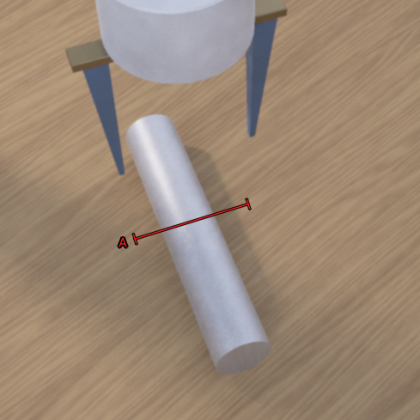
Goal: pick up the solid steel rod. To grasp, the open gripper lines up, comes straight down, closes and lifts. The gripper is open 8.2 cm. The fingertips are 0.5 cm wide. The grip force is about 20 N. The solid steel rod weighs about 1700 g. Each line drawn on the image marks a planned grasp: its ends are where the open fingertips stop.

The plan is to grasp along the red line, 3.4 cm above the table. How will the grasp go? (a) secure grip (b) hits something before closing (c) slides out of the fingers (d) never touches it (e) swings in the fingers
c
